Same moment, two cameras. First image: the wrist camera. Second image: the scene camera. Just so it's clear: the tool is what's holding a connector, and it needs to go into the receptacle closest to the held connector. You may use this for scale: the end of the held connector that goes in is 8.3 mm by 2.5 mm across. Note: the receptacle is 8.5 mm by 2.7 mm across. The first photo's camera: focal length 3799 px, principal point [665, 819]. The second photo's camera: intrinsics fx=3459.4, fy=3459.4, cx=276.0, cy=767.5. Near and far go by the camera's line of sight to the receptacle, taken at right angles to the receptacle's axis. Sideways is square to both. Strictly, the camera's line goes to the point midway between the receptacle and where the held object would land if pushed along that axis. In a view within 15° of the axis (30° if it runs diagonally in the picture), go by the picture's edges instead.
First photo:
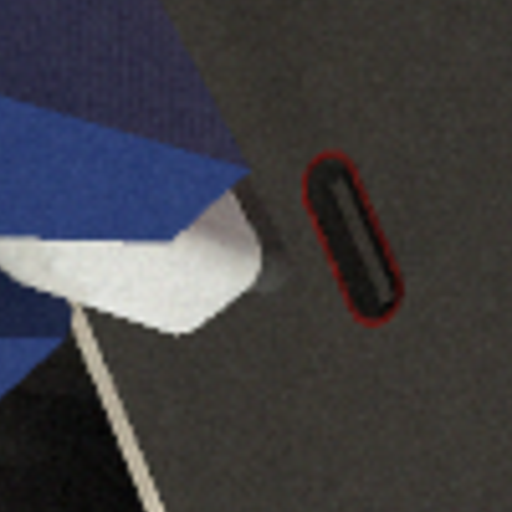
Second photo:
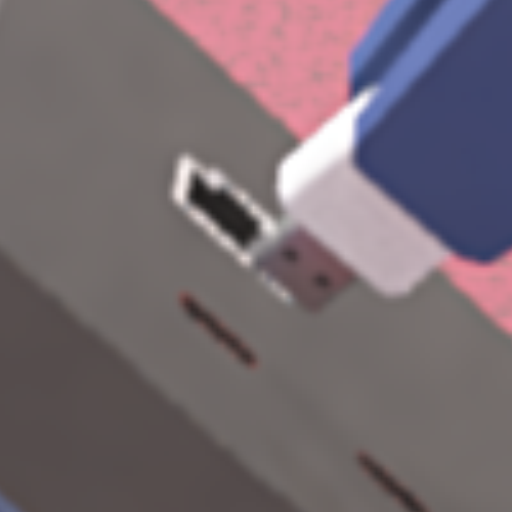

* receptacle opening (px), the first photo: [352, 238]
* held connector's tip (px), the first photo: [242, 216]
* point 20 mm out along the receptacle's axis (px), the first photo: [76, 177]
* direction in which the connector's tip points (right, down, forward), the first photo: [0.42, 0.06, 0.90]
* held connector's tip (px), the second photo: [280, 282]
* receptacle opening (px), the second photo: [218, 330]
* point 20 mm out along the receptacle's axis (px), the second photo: [385, 176]
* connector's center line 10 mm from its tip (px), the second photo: [363, 212]
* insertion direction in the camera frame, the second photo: [-0.69, 0.57, 0.44]
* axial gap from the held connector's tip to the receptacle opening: 7 mm
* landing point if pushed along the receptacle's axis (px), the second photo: [226, 331]
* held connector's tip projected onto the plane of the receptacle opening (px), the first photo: [328, 235]
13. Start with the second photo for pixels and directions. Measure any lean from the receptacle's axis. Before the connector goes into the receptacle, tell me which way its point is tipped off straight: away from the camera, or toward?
Away
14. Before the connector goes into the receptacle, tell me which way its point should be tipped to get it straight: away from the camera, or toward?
Toward
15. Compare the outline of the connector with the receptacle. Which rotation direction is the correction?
Clockwise
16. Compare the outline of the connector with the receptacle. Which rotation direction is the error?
Counterclockwise
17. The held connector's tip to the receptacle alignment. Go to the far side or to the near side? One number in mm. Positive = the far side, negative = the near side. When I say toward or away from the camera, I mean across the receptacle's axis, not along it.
-1
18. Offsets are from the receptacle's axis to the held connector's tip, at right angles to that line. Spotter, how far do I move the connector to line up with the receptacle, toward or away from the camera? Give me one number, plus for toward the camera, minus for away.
+1 mm
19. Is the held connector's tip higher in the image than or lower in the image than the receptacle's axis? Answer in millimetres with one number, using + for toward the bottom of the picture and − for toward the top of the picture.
1
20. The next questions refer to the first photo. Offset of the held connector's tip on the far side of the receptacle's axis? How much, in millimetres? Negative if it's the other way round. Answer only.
1
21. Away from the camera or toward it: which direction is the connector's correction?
Toward the camera.
